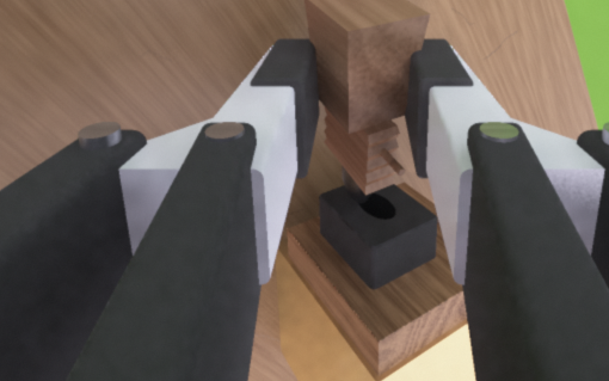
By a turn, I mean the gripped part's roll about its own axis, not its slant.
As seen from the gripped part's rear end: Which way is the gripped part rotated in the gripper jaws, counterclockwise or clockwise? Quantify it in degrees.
30° counterclockwise
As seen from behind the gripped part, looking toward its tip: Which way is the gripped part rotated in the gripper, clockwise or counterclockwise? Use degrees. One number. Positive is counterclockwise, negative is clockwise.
+30
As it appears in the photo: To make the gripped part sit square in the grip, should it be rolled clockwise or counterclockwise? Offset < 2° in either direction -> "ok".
clockwise
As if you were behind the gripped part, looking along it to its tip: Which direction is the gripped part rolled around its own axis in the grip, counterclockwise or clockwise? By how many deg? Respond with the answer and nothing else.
30° counterclockwise
